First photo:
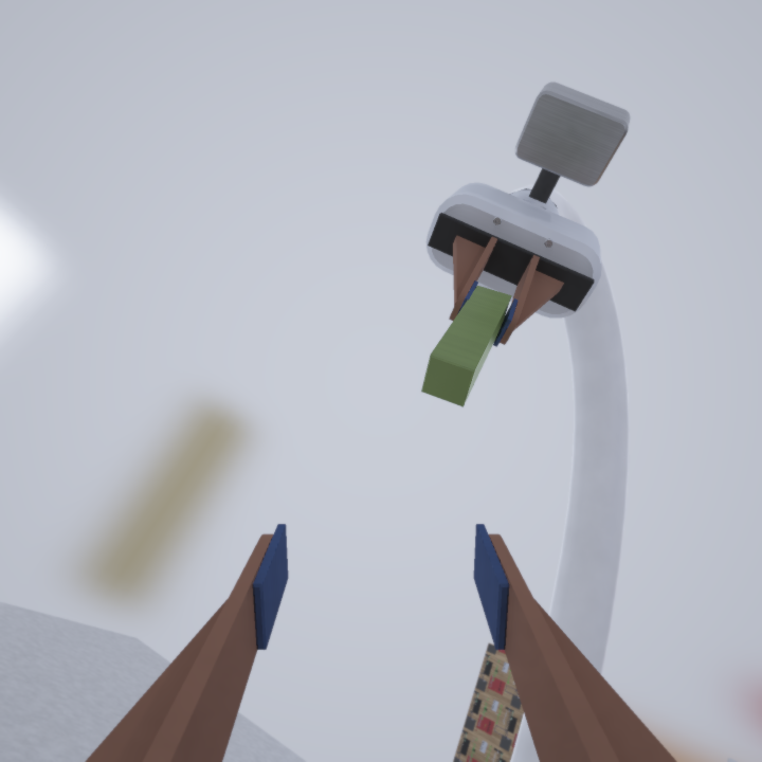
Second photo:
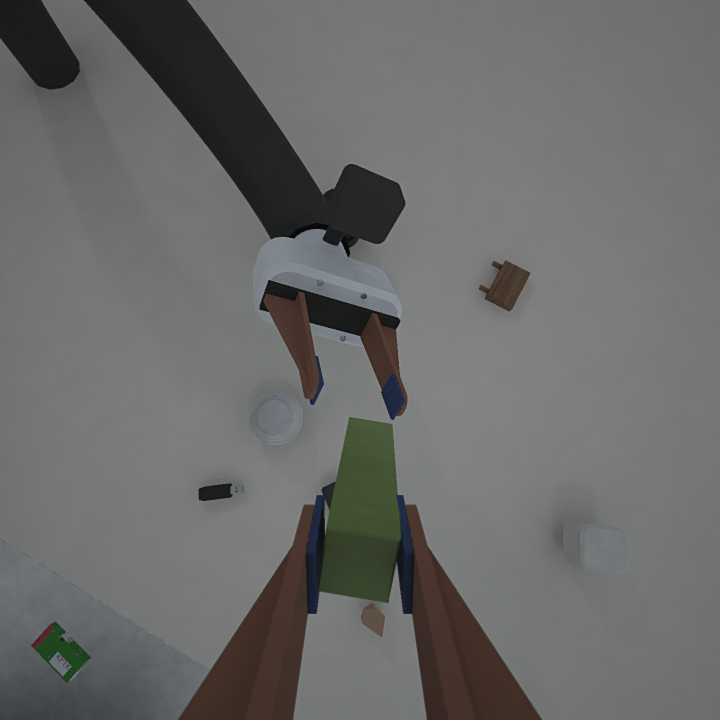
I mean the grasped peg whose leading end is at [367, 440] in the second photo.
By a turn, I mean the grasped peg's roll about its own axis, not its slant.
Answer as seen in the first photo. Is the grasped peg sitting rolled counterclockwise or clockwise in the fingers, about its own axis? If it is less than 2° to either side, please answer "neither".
Counterclockwise
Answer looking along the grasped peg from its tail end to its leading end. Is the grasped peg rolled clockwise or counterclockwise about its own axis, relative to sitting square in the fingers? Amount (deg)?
Clockwise, 9.0°
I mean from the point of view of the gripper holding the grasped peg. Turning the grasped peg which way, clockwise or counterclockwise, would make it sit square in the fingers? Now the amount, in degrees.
Counterclockwise, 9.0°
